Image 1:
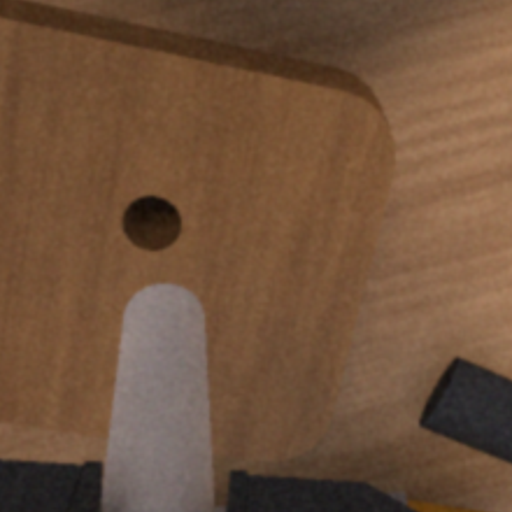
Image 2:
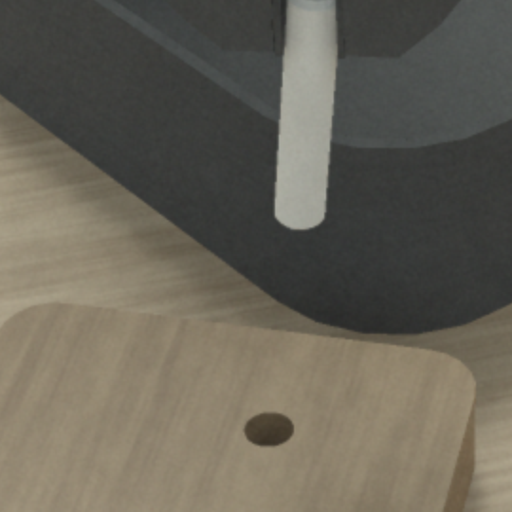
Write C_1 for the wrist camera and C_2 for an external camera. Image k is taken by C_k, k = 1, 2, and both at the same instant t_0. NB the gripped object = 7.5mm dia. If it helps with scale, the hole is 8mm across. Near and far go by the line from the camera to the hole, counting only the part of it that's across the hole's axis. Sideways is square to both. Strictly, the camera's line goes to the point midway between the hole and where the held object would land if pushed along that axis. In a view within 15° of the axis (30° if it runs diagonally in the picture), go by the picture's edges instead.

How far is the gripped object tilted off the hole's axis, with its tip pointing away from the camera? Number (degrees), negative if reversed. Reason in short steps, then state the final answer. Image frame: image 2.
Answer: If it were straight, the gripped object would be seen about 51° from end-on
It's seen about 50° from end-on
Its rear end leans 51 - 50 = 1° closer to the camera, so its tip points farther from the camera
Final answer: +1
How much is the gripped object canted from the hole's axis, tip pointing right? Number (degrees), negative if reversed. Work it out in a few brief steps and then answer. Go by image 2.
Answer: Tip at [299, 218]
30 mm back along its center line: [310, 56]
If it were straight, that would be at [289, 53]
The difference has a component of 20.3 px right
At about 7.07 px/mm, that's 20.3 / 7.07 = 2.9 mm
Its rear end leans asin(2.9 / 30) = 6° that way, so its tip points left
Final answer: -6
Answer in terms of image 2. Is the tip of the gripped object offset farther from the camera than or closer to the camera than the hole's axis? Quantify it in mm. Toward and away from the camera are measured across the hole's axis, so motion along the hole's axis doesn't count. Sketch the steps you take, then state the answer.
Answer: Image 2: tip at [299, 218], hole at [269, 429]
Image 1: tip at [164, 314], hole at [152, 223]
Let g be the gap along the axis, d the offset away from image 2's camera, and s the offset to the right in image 2
s ≈ 6.7 mm
In image 2 it looks 31.3 mm out along the axis: 0.72 g + 0.69 d - 0.01 s = 31.3
In image 1 it looks 7.8 mm out along the axis: 0.36 g - 0.84 d - 0.41 s = 7.8
Solving: g = 39.4 mm, d = 4.3 mm
Final answer: Farther, 4.3 mm
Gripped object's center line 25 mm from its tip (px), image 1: [159, 470]
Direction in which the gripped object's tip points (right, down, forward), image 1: [-0.19, -0.34, 0.92]
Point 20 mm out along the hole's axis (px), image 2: [262, 335]
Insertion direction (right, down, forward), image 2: [0.05, 0.72, 0.69]
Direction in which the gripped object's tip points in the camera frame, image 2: [-0.05, 0.71, 0.71]
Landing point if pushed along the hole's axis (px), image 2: [309, 407]
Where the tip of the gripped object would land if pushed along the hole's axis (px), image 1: [198, 189]
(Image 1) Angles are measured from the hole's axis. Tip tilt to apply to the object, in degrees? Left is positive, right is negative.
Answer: -6°
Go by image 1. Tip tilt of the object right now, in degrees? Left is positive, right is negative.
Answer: +6°
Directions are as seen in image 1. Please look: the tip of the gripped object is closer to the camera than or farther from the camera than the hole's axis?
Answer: Closer
